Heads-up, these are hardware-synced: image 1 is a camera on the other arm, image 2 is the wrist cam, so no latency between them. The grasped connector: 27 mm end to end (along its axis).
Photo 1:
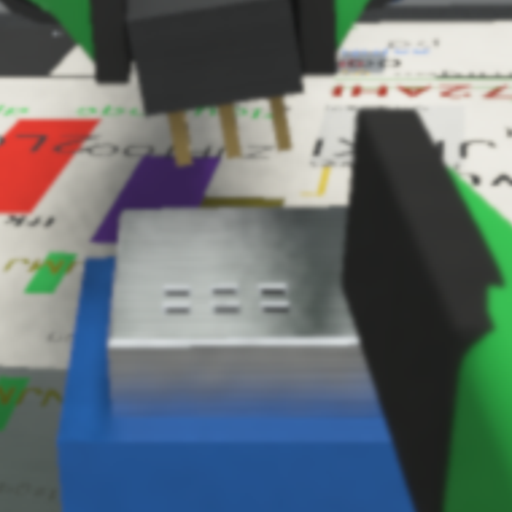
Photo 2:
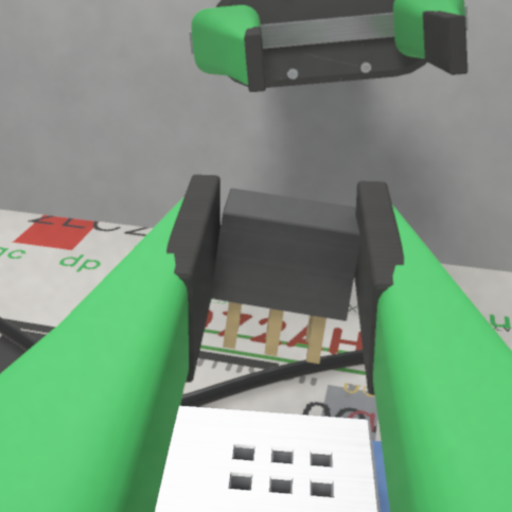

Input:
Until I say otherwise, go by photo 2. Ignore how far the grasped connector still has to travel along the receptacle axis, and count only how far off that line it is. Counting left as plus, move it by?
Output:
-2.6 mm
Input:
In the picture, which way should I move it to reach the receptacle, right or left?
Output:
right
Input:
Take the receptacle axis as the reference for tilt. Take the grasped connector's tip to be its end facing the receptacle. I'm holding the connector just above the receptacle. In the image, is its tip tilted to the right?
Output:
No
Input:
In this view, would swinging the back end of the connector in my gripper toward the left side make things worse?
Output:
No
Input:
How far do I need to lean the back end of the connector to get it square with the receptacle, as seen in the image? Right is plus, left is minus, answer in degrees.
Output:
-7°
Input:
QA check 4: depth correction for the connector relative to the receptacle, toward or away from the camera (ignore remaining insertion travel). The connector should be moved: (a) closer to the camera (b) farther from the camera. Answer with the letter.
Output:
a
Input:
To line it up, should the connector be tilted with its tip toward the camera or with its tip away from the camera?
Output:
Tilt it 8° with its tip away from the camera.
